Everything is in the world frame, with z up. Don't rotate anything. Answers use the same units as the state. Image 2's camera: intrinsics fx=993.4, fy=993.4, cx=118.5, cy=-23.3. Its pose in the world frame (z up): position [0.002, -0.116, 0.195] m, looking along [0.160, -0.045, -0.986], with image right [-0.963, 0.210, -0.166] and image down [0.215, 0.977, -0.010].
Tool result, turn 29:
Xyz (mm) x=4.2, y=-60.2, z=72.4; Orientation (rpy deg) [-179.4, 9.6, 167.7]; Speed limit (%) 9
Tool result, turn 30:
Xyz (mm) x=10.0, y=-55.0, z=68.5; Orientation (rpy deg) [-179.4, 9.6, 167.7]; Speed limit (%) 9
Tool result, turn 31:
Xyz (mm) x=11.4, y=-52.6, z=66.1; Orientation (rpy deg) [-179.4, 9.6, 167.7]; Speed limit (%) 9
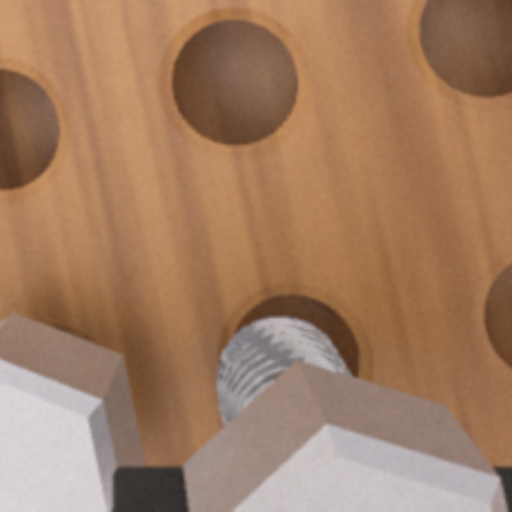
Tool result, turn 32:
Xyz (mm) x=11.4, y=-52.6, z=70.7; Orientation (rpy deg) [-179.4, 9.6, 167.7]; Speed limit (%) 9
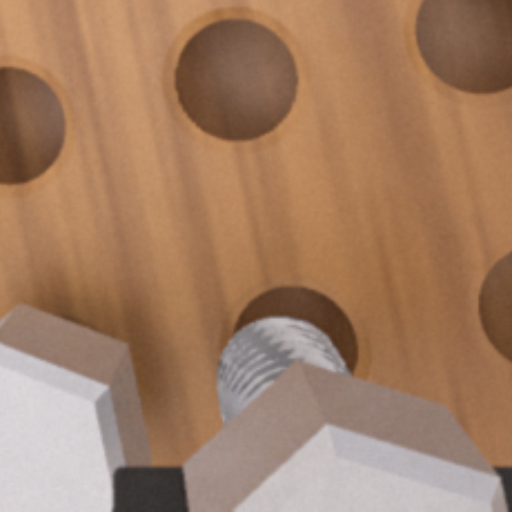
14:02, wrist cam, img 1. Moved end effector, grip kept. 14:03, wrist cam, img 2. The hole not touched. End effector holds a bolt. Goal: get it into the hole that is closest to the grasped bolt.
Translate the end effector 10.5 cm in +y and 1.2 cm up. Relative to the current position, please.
x=0.0, y=105.0, z=12.0
